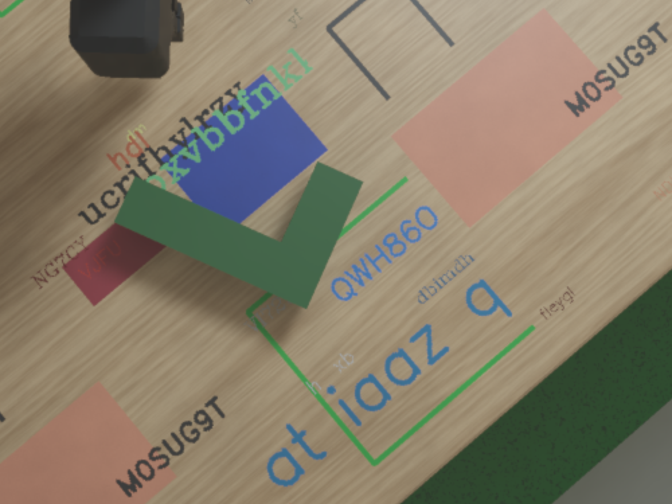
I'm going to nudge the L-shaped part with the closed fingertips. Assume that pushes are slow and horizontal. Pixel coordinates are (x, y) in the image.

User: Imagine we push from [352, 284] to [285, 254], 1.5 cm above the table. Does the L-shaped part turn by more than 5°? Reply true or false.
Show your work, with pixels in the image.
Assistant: In the image, it goes mostly left.
The center of mass is at [251, 234].
The push's line passes through the center of mass.
Pushing left, through the center of mass, slides it with almost no turn.
Answer: false
